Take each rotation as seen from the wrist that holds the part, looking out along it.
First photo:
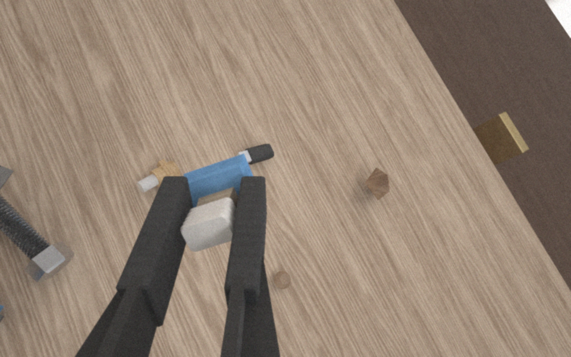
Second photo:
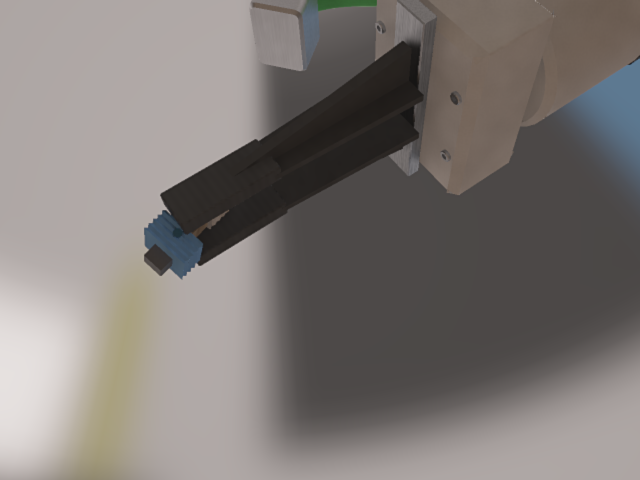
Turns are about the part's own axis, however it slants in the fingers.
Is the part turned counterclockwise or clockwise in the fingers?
Counterclockwise

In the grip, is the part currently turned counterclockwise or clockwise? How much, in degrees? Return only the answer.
Counterclockwise, 19.1°

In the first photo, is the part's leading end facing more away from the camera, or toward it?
Away
